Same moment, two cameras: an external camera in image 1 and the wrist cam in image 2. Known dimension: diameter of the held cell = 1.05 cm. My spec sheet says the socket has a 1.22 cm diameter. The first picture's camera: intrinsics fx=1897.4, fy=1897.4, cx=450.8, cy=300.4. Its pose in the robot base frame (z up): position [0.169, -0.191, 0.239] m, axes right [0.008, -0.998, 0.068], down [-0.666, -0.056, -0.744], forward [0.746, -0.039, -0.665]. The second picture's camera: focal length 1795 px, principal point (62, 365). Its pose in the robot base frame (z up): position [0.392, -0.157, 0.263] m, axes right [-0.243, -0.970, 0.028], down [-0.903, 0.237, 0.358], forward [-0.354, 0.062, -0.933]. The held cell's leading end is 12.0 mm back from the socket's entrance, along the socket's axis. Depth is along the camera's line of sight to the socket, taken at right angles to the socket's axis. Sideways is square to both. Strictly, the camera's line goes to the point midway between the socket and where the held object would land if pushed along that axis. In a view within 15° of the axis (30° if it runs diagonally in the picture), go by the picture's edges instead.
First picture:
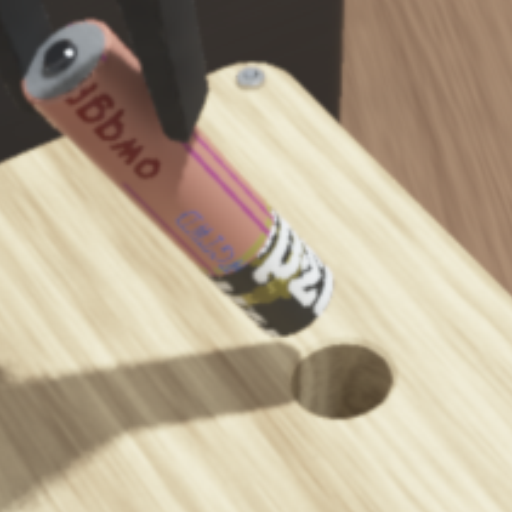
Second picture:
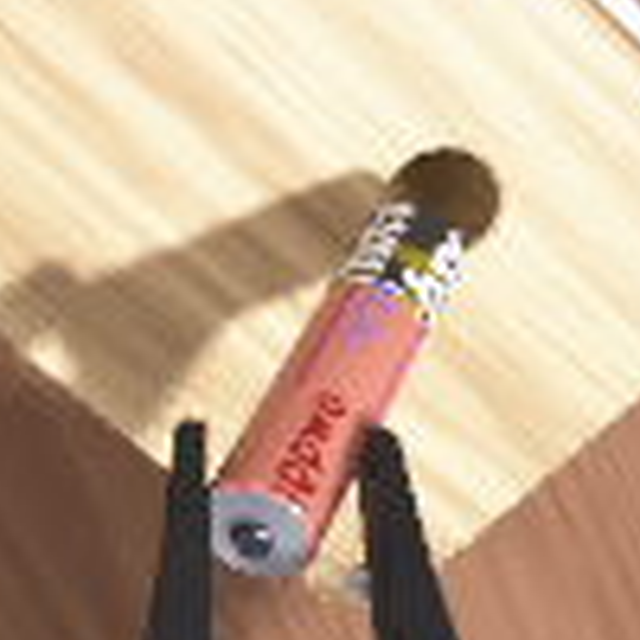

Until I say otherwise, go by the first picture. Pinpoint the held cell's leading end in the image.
(295, 300)
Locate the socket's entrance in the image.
(341, 377)
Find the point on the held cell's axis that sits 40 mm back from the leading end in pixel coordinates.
(88, 85)
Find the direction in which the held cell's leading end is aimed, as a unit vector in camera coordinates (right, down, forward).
[0.46, 0.53, 0.71]
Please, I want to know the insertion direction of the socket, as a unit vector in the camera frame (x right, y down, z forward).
[0.03, 0.70, 0.71]
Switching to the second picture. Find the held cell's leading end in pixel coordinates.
(412, 247)
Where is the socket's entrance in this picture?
(442, 205)
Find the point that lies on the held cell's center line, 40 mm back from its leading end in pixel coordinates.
(271, 504)
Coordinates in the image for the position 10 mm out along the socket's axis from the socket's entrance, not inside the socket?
(455, 241)
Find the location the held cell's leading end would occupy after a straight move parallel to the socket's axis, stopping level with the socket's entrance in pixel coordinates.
(398, 204)
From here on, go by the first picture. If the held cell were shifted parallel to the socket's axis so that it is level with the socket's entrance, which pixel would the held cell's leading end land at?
(304, 371)
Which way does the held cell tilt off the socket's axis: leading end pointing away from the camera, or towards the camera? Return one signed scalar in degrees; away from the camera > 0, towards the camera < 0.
3.7
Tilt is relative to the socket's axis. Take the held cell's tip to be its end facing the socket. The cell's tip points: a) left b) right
b
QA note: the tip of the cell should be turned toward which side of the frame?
Left
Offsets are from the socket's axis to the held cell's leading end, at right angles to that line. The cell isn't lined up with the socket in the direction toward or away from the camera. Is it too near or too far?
Too far
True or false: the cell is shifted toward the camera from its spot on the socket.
False
